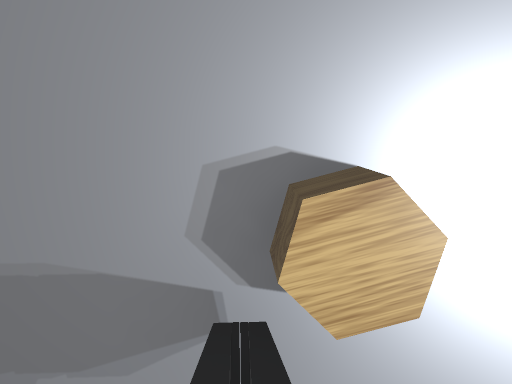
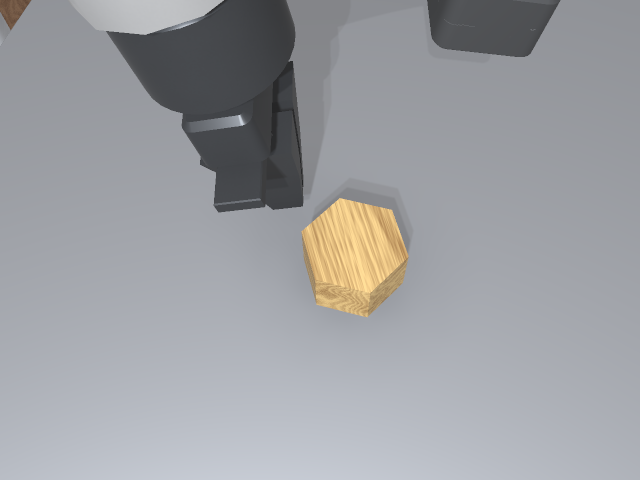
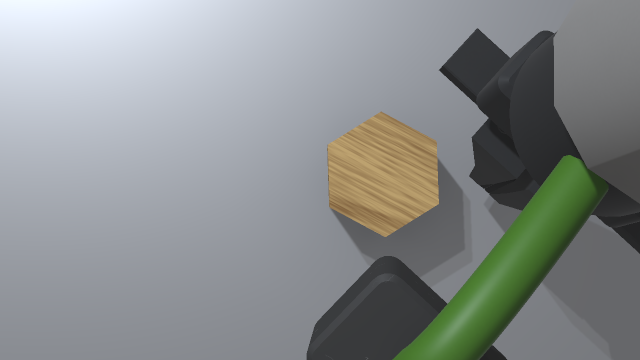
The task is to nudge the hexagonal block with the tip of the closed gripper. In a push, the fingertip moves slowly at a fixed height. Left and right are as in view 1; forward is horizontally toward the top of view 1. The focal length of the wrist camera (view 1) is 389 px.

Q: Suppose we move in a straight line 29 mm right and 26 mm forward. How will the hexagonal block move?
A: It slides along with almost no turn.
